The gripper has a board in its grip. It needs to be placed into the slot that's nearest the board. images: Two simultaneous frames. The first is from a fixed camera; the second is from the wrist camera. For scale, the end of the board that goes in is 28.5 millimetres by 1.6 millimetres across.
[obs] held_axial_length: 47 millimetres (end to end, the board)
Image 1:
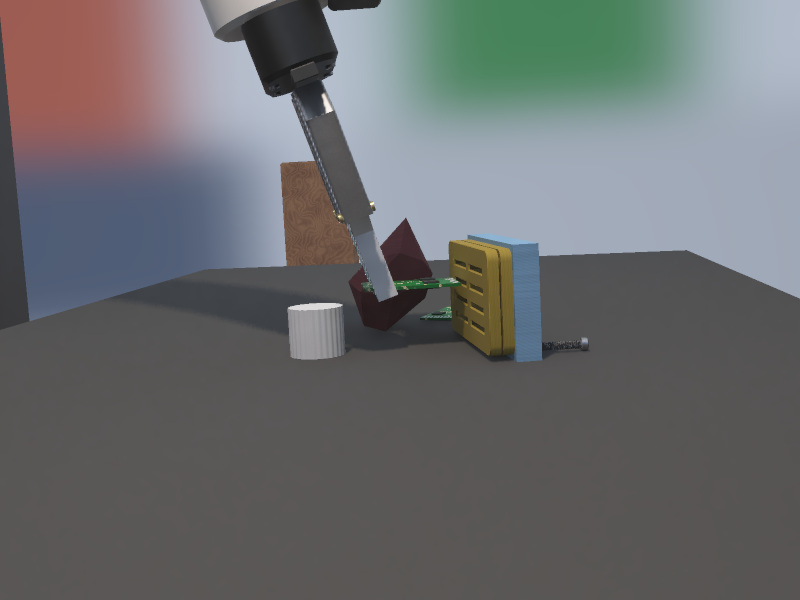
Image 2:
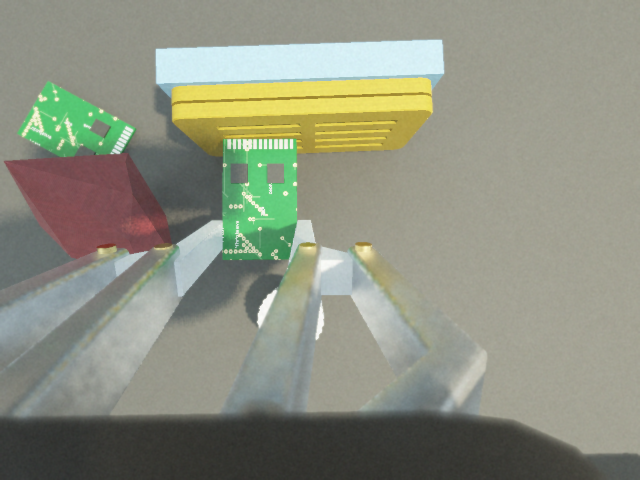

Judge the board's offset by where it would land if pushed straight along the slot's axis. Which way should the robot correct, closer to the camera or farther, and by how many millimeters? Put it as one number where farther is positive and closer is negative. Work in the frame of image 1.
-1.0 mm

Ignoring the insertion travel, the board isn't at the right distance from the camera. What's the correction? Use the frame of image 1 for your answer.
Bring it closer to the camera.

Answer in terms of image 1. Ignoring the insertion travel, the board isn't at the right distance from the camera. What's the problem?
It's too far from the camera.

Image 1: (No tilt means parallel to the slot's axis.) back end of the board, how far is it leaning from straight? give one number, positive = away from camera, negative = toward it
+2°
